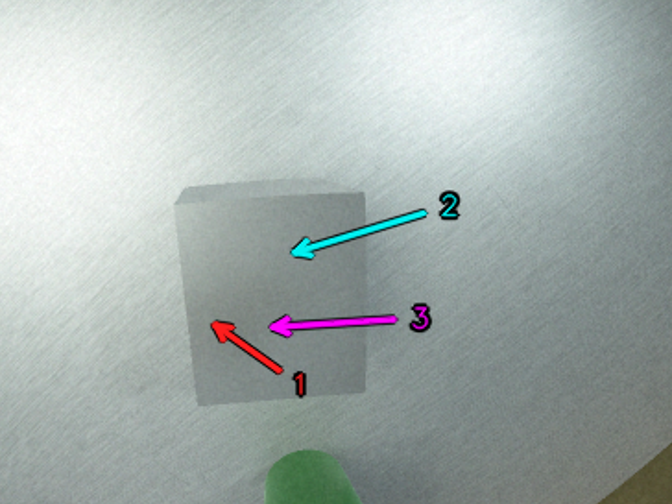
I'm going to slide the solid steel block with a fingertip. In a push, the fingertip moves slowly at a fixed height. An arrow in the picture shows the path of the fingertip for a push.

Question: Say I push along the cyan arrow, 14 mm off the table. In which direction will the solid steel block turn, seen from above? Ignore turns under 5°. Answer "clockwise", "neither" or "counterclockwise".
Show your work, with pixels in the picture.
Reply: The push goes from (423, 213) to (294, 252).
In the picture, it goes mostly left.
The center of mass is at (266, 275). Projected to the push's height, it's at (260, 261).
The push's line passes through the center of mass.
Pushing left, through the center of mass, slides it with almost no turn.
Answer: neither
